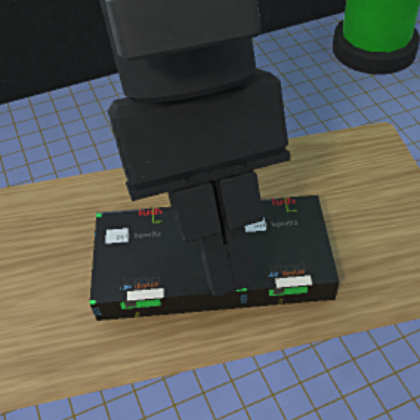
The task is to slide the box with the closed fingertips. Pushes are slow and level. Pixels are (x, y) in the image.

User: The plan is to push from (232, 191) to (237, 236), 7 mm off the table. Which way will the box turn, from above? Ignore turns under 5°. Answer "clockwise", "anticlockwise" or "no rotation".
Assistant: clockwise
